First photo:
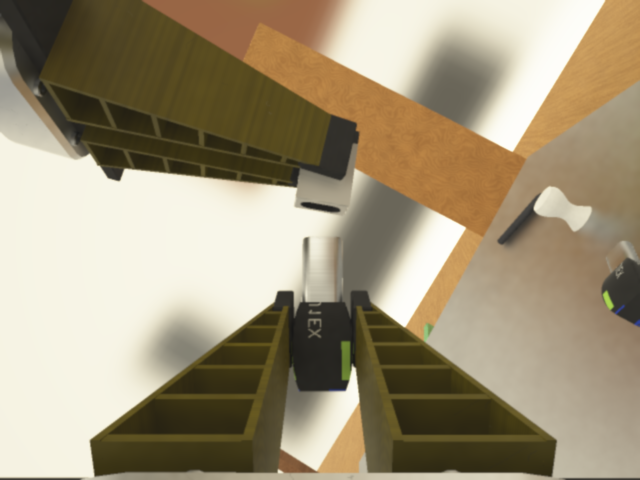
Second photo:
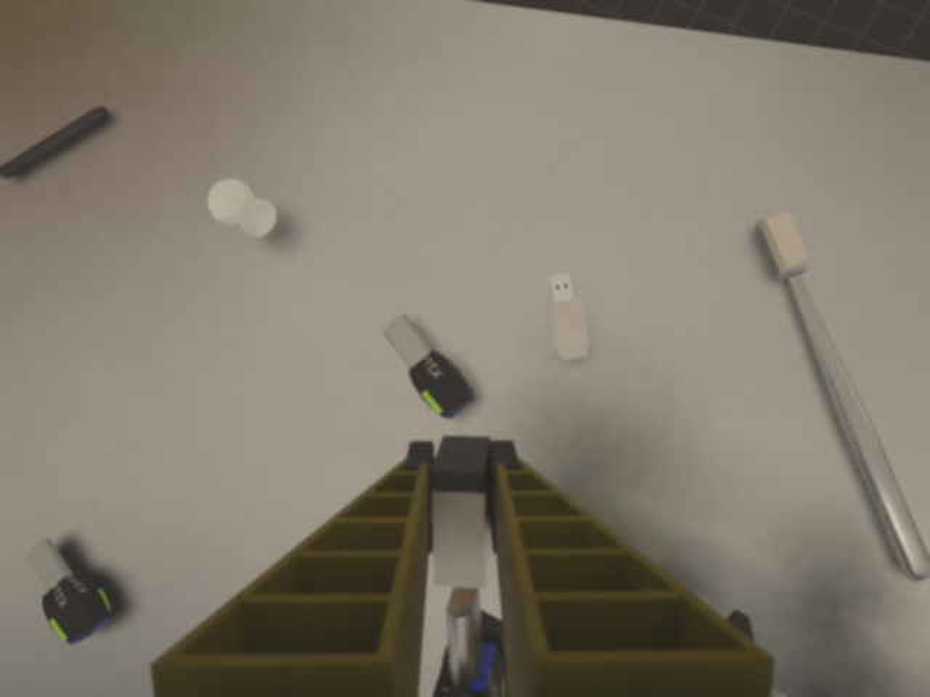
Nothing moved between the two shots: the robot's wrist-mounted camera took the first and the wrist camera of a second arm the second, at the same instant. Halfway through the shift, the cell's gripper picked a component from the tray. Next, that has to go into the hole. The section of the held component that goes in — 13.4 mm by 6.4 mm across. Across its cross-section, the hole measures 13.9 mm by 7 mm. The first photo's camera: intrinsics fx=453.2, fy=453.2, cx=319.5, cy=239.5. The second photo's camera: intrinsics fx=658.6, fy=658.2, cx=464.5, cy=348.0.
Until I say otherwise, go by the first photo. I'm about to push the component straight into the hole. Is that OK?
Not yet. Swing the component's rear end 8 deg to the left, pivoting on its tip. Turn it 7 deg clockwise, as seen from its rear end. Move the component 2.2 mm to the left and 0.9 mm toward the viewer. Then push it straight in.

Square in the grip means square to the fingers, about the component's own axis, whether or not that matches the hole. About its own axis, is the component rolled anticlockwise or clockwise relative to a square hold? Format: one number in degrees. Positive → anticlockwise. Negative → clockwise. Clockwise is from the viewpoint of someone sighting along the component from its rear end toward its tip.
0
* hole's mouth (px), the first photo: (320, 207)
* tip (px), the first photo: (322, 238)
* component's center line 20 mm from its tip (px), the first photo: (322, 298)
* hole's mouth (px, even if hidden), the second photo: (464, 564)
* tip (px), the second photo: (462, 597)
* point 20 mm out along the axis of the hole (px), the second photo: (465, 637)
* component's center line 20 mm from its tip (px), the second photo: (466, 658)
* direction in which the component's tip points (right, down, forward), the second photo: [-0.04, -0.91, -0.41]
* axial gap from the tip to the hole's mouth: 10.6 mm
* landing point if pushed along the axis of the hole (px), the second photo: (462, 558)
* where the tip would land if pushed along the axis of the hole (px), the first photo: (326, 209)
